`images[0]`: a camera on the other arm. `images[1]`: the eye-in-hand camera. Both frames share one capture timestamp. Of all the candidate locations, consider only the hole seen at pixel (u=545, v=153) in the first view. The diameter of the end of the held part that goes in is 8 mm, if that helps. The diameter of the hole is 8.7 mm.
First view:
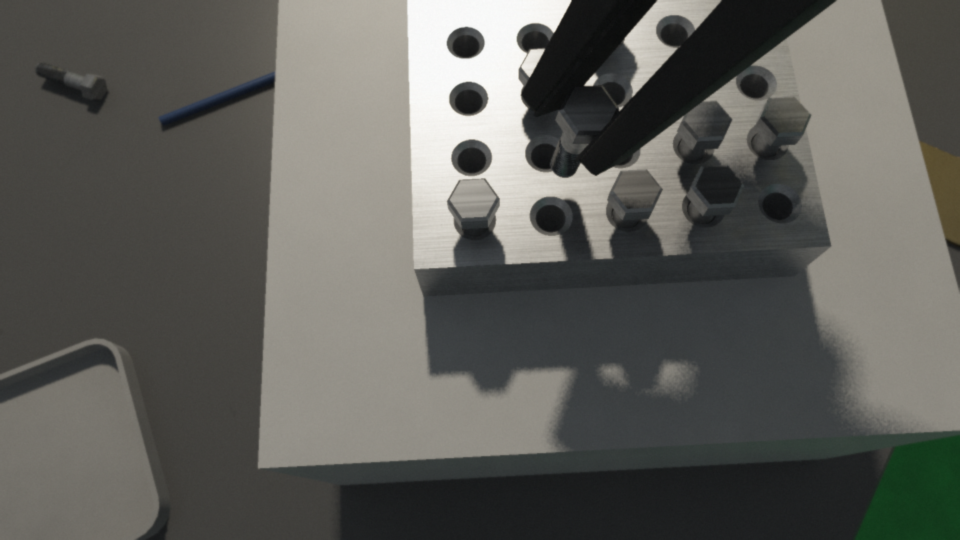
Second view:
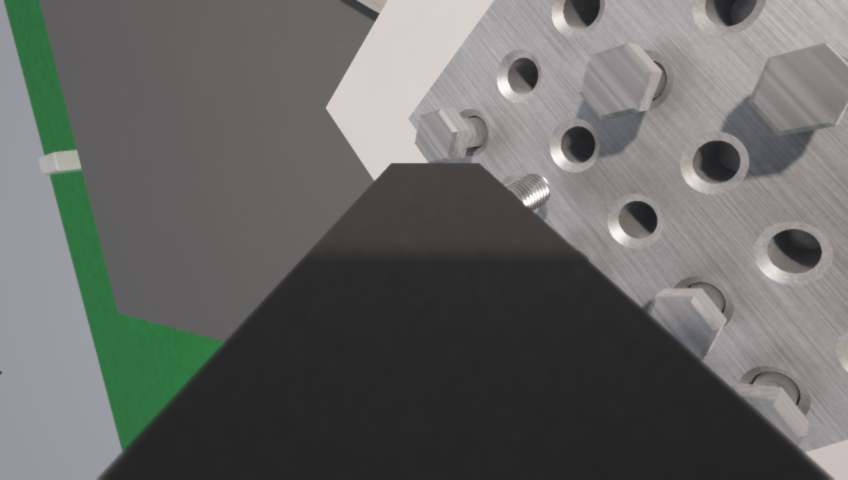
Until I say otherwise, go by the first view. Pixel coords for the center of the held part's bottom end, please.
[564, 165]

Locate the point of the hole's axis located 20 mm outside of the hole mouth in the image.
[550, 119]

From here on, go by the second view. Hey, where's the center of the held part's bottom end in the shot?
[536, 189]

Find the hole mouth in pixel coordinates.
[574, 145]

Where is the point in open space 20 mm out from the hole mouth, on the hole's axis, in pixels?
[529, 155]

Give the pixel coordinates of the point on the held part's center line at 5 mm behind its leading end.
[524, 195]

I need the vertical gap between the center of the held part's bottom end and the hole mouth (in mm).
9.9

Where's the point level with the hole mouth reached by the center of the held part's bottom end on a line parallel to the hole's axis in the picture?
[557, 182]

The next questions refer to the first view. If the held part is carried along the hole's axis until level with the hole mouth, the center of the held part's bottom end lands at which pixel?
[561, 180]

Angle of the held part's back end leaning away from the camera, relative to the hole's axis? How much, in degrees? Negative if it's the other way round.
-5

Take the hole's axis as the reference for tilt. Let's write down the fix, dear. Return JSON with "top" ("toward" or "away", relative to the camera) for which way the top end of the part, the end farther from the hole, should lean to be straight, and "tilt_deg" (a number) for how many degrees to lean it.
{"top": "away", "tilt_deg": 5}

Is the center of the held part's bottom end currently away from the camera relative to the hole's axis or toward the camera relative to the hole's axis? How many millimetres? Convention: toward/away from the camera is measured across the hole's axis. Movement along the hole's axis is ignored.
8.0 mm toward

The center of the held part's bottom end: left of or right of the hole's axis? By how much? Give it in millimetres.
5.7 mm right

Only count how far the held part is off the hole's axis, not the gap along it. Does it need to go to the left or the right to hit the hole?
left

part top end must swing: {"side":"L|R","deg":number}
{"side":"L","deg":5}

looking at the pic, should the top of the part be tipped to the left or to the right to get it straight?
left
